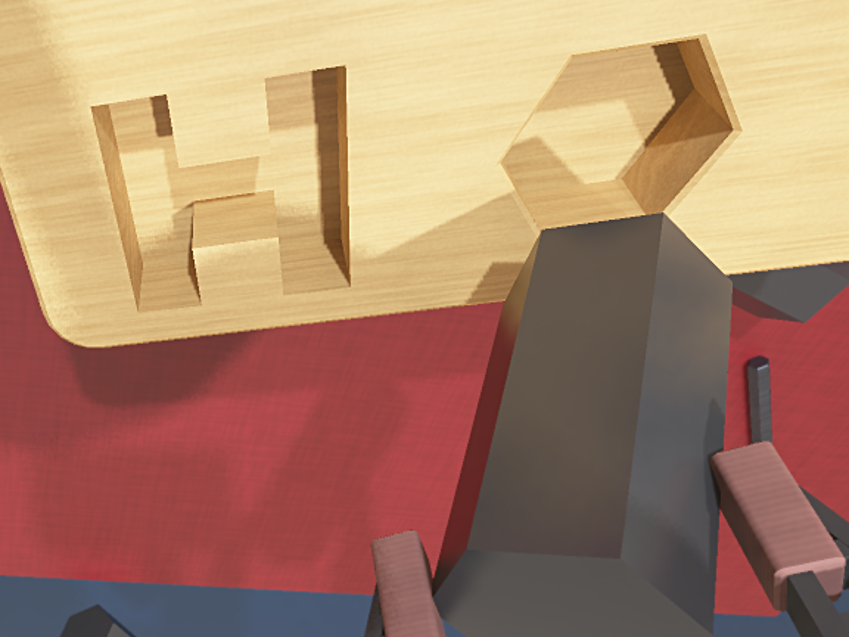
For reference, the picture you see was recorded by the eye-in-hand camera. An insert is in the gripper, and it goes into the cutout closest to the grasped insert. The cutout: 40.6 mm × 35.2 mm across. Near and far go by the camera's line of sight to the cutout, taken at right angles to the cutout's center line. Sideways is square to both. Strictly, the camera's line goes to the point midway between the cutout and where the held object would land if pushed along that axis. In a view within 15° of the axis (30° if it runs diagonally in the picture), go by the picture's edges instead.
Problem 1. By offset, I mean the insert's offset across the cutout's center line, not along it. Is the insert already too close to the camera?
No
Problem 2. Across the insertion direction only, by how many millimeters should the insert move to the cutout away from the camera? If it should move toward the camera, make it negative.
-12.6 mm
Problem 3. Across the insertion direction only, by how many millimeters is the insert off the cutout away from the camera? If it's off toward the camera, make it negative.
+12.6 mm
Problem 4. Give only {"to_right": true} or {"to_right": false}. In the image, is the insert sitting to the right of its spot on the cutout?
{"to_right": false}
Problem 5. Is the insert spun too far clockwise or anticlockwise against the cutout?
anticlockwise
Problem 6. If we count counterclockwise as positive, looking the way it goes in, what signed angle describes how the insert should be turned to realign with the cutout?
-15.6°
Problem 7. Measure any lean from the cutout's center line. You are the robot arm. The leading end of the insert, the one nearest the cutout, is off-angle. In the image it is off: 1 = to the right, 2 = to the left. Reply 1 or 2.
1
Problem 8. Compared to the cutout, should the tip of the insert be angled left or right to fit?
Left.
